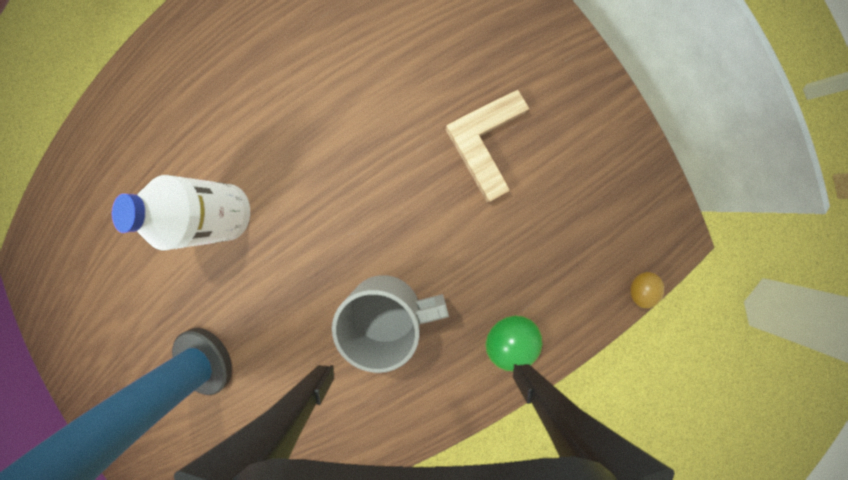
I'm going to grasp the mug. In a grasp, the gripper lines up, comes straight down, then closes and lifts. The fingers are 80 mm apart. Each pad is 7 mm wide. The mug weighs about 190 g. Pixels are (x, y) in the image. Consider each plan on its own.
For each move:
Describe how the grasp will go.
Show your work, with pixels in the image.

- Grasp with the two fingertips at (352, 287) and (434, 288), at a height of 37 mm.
Way in: clear.
The fingers overlap it by 39 mm from their tips.
They meet a corner or a slope.
That's too steep for friction to hold.
Answer: It slips out as the fingers close.

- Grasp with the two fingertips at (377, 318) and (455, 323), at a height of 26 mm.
Way in: clear.
The fingers overlap it by 50 mm from their tips.
Width at the pads: 3 mm
Once gripped, the pads press on it head-on.
Weight: about 190 g
Center of mass: (386, 317), 32 mm horizontally from the middle of where it's gripped
The pads can hold that.
Answer: It's held firmly, and lifts cleanly.

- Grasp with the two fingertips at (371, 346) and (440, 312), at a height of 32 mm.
Way in: a finger hits the mug at (365, 367).
Answer: A finger hits the mug on the way in.

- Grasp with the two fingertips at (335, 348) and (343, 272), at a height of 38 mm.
Way in: clear.
The fingers overlap it by 37 mm from their tips.
They only catch its edge, so the first finger pushes it aside.
Answer: A finger catches its edge, and pushes it aside.

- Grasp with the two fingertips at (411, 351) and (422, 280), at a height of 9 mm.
Way in: clear.
The fingers overlap it by 67 mm from their tips.
Width at the pads: 44 mm
Once gripped, the pads press on it head-on.
Weight: about 190 g
Center of mass: (386, 317), 30 mm horizontally from the middle of where it's gripped
The pads can hold that.
Answer: It's held firmly, and lifts cleanly.
